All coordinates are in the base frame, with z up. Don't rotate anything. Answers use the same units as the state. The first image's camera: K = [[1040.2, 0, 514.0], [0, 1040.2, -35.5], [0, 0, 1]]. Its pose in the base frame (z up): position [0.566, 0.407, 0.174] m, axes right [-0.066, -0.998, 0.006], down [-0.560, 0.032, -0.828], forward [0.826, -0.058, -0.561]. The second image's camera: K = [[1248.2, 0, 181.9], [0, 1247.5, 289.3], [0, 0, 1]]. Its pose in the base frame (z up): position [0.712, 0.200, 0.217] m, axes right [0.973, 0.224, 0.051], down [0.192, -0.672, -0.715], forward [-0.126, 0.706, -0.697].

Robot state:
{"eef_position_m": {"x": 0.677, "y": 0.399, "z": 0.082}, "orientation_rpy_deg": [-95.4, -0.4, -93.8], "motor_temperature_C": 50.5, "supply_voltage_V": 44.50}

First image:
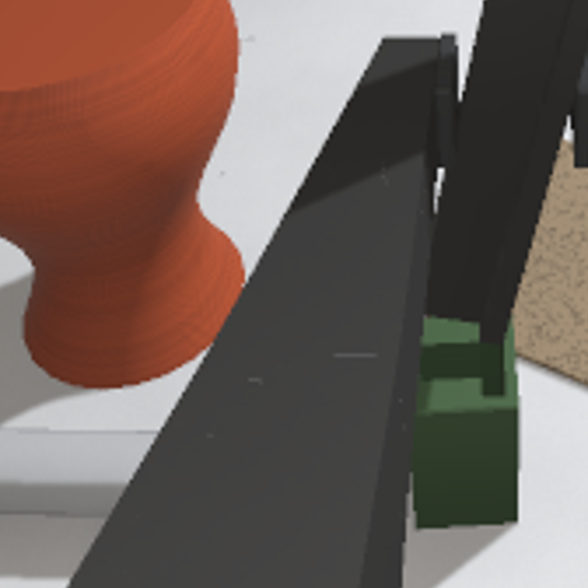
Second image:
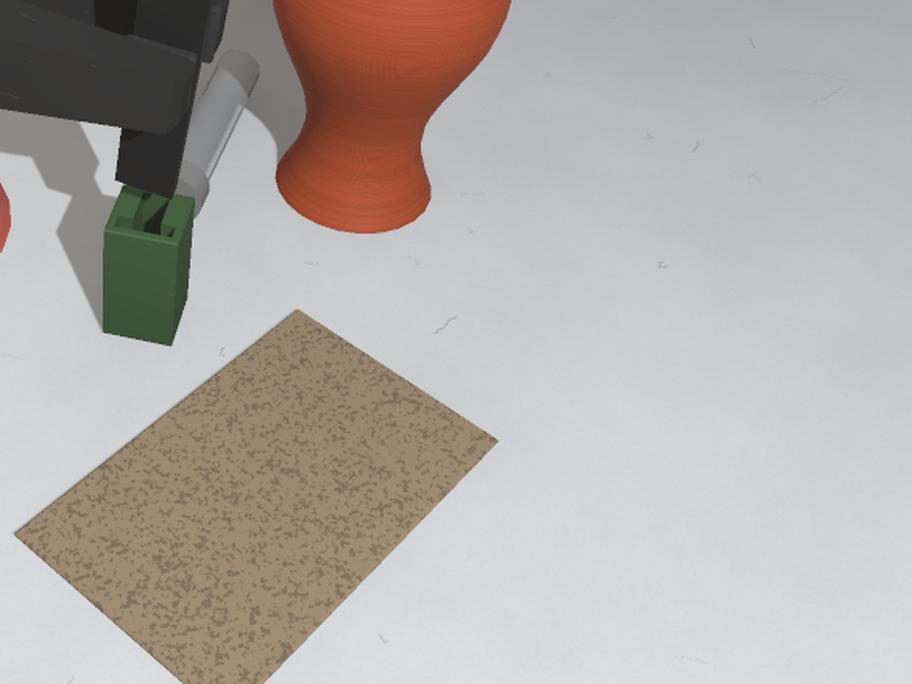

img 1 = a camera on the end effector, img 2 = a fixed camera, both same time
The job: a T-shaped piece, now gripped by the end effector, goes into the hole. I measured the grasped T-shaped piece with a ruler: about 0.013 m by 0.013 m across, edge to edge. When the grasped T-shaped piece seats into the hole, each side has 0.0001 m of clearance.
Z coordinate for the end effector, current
0.082
